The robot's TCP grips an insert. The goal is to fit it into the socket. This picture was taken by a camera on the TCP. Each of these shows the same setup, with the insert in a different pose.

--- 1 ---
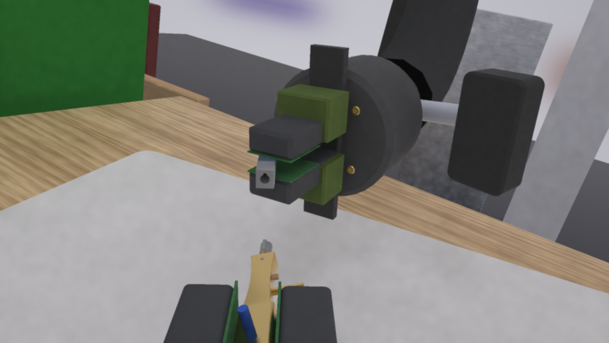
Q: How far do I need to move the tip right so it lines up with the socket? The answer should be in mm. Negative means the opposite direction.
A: -3.8
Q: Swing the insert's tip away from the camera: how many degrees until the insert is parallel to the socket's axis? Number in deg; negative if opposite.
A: 0
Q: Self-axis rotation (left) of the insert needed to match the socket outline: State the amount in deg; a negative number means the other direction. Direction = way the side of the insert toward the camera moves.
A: -14
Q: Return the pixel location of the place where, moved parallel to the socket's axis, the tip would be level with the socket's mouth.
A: (274, 174)

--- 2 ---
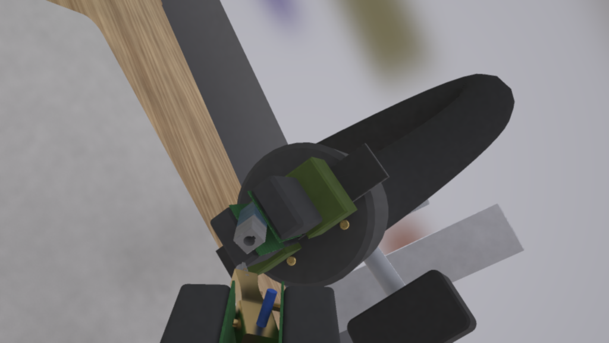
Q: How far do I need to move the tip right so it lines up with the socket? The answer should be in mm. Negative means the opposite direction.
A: 0.8
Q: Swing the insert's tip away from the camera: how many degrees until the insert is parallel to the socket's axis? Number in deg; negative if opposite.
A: -16
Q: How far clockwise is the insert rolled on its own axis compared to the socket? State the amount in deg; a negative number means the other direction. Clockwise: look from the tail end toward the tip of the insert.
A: -32
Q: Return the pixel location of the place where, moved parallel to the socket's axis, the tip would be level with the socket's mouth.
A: (248, 233)

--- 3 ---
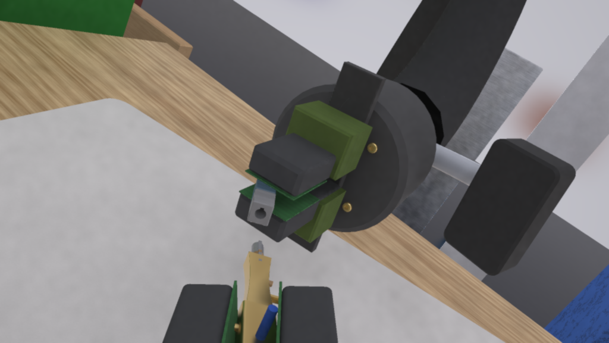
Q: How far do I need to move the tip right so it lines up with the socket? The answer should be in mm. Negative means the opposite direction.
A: -0.9
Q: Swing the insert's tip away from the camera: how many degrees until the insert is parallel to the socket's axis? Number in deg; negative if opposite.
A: -5
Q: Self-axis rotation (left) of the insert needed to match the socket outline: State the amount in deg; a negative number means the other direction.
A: 5
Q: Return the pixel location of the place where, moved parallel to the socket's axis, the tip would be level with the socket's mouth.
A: (264, 207)

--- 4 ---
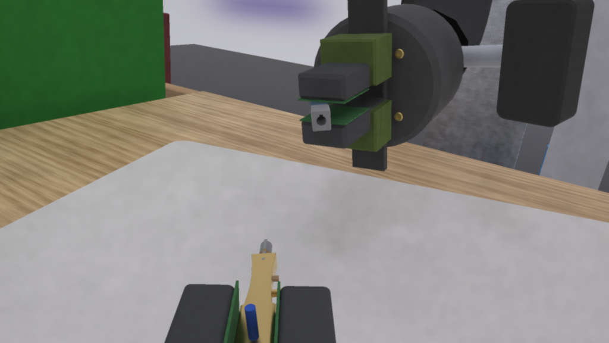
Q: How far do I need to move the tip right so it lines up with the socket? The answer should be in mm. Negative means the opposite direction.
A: 20.4
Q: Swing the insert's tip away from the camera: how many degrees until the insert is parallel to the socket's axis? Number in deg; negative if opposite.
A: 0
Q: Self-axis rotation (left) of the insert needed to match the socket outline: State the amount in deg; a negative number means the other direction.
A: 1
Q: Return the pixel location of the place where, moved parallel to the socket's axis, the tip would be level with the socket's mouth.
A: (275, 168)

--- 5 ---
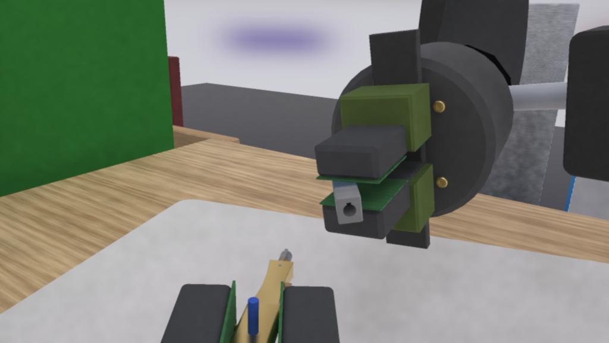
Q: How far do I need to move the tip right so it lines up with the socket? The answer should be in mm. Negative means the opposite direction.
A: 20.9
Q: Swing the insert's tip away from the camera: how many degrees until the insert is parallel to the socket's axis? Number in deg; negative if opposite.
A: -3
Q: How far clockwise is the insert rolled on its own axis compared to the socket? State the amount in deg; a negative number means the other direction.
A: 10
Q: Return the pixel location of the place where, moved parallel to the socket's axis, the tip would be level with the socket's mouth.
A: (287, 246)

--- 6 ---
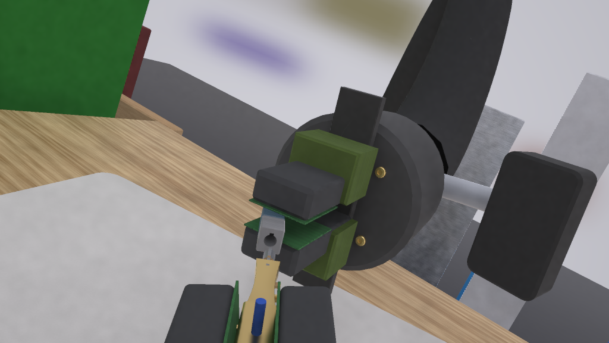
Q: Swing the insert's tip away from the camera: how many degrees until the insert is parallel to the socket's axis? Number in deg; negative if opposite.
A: 1
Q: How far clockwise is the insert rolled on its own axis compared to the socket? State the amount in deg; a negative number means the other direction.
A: -4
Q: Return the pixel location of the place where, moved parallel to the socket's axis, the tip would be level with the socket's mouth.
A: (270, 245)

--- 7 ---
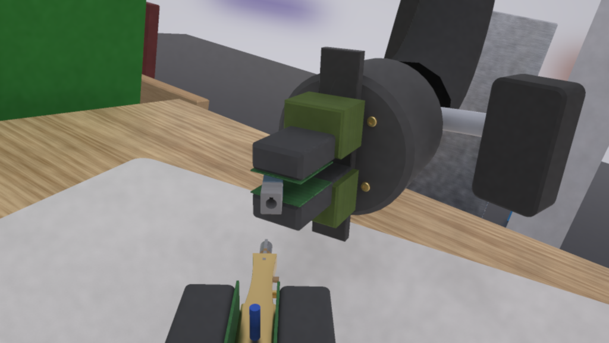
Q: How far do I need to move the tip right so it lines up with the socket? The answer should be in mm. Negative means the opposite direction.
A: 0.0
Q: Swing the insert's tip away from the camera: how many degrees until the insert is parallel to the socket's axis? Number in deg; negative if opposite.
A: 0
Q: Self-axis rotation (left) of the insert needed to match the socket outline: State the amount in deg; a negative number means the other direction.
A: 0
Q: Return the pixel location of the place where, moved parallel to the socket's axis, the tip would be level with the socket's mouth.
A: (271, 203)
